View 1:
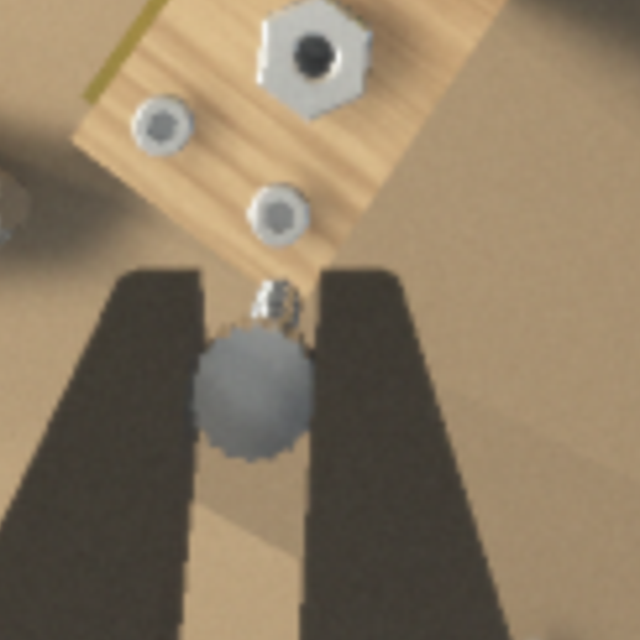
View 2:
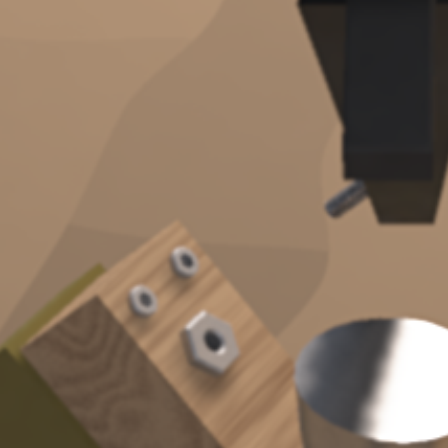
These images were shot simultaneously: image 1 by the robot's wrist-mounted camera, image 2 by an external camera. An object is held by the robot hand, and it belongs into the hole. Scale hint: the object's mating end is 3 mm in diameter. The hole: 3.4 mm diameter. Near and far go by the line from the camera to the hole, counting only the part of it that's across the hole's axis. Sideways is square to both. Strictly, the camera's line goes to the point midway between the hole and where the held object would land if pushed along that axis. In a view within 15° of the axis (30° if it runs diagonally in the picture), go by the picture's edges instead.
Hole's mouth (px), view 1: [314, 57]
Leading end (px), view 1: [278, 301]
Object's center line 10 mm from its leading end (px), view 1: [265, 350]
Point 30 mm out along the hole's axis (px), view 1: [292, 129]
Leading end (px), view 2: [332, 209]
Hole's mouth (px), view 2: [214, 341]
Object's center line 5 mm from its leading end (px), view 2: [354, 194]
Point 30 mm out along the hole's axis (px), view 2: [336, 261]
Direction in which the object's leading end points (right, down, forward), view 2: [-0.58, 0.40, 0.71]
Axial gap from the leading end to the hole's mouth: 40 mm
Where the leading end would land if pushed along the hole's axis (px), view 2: [168, 321]
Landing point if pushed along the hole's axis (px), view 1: [312, 167]
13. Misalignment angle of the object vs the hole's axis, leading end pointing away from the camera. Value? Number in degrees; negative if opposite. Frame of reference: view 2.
0
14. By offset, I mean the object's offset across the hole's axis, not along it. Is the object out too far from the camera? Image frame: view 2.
No
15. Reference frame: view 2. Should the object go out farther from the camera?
Yes
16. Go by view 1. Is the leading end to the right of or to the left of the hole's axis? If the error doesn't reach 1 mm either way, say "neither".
neither
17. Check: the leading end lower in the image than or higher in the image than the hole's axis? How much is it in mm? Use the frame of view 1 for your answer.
8 mm lower
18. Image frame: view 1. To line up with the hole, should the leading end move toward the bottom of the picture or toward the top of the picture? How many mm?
8 mm up
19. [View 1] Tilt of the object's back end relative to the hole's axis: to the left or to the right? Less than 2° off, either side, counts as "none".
none
